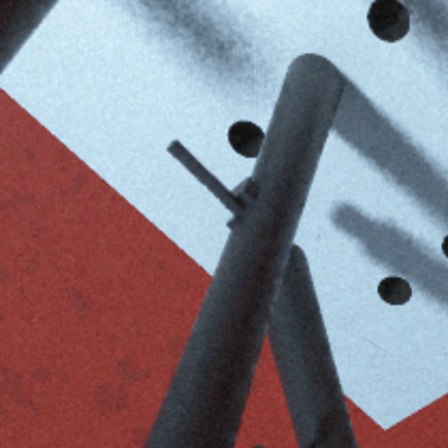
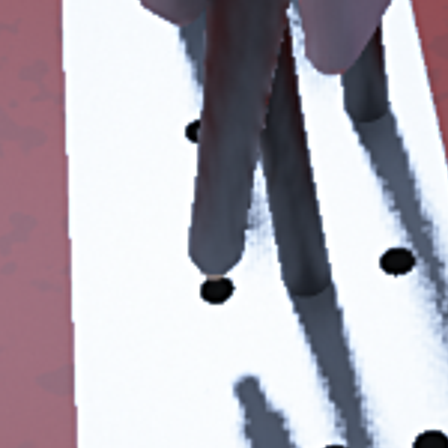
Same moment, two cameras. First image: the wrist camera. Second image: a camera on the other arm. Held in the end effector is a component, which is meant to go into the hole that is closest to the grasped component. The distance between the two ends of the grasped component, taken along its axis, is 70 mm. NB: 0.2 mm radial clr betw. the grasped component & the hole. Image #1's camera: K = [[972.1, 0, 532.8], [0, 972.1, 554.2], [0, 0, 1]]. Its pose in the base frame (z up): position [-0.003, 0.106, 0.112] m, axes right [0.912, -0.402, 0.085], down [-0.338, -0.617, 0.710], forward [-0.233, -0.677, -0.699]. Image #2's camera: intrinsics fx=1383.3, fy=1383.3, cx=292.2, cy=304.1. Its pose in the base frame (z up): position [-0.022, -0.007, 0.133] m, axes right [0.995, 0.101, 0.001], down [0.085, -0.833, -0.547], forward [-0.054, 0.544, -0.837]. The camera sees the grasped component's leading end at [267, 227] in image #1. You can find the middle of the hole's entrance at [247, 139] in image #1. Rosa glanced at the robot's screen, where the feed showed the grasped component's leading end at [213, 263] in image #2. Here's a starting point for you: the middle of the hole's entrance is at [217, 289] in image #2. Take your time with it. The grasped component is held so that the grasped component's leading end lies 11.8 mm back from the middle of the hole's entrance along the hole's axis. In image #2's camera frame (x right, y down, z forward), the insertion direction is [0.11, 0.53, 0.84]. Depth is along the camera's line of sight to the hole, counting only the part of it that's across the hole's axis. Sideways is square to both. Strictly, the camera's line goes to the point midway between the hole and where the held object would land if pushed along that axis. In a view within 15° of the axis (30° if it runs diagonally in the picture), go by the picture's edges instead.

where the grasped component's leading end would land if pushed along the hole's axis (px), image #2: [230, 324]
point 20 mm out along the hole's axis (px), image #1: [204, 244]
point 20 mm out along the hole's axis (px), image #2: [185, 178]
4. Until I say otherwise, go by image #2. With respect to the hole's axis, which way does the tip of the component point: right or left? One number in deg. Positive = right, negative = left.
-6
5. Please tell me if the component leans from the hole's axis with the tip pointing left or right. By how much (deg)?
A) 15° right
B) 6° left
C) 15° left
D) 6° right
B
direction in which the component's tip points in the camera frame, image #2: [-0.09, 0.26, 0.96]
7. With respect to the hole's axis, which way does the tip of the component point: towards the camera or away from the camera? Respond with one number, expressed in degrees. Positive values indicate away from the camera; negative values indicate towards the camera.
20
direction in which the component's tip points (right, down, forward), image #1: [-0.31, -0.82, 0.49]
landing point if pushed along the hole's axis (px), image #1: [287, 168]
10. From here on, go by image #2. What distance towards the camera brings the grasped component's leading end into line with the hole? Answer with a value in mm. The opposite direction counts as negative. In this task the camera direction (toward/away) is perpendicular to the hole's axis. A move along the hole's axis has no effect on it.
-5
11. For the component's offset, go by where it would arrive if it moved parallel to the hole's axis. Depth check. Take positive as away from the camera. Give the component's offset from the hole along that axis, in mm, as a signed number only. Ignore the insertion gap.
-5
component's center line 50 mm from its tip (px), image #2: [242, 43]
